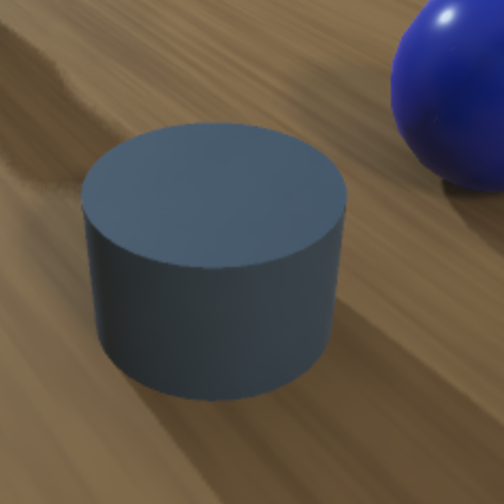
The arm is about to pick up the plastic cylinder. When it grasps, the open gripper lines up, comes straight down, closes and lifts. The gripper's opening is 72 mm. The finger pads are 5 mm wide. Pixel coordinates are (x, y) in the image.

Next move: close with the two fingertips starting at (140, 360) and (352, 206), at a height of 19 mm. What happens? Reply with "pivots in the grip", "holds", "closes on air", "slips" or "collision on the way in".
holds
